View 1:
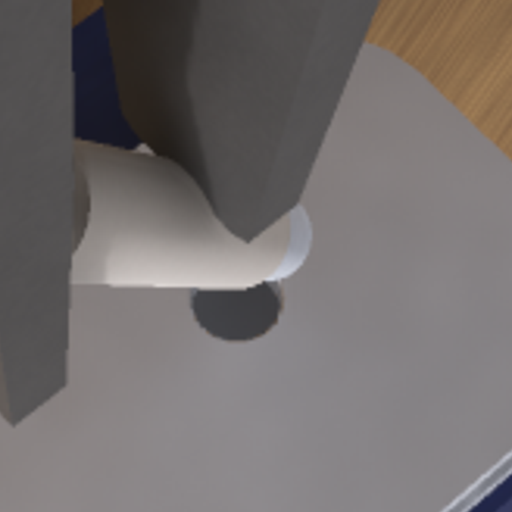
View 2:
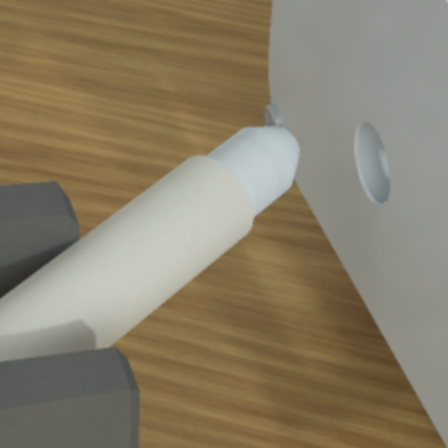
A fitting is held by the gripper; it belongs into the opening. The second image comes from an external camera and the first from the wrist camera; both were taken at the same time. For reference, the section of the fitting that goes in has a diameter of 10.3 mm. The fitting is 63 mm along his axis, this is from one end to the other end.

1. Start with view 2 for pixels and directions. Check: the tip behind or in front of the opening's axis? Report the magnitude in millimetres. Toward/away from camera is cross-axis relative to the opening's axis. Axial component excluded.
behind, 3.4 mm

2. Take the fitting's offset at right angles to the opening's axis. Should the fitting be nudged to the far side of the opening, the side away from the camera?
No

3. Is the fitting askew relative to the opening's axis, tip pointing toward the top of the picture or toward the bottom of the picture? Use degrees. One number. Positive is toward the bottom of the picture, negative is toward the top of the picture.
-21

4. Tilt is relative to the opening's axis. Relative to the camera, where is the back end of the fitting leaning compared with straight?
Toward the camera
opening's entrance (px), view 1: [236, 297]
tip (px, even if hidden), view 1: [282, 237]
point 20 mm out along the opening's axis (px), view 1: [240, 226]
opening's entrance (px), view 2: [371, 163]
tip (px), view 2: [282, 145]
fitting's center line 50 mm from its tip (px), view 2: [26, 345]
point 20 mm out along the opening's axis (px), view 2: [234, 190]
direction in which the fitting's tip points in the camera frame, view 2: [0.65, -0.42, 0.63]
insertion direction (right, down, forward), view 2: [0.95, -0.16, 0.26]
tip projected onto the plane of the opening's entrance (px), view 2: [355, 131]
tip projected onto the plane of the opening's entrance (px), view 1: [278, 275]
